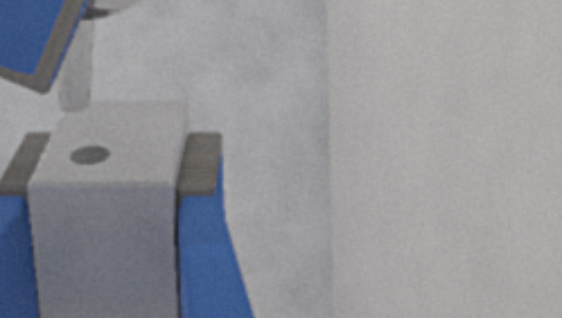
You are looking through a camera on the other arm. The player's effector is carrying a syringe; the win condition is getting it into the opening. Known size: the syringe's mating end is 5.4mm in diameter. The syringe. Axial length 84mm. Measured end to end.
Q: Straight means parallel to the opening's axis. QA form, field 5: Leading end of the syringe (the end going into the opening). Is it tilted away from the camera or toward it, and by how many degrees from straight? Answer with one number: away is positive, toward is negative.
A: 14°

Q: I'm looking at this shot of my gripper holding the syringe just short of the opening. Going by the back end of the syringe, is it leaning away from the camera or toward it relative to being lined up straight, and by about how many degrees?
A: Toward the camera, 14°

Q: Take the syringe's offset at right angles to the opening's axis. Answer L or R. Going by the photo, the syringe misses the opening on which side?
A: L

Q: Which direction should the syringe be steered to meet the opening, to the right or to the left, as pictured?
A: It should be steered to the right.

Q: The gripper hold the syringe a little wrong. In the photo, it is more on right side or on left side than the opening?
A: Left side

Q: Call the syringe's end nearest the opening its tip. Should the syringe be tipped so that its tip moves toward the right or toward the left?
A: Its tip should move toward the right.
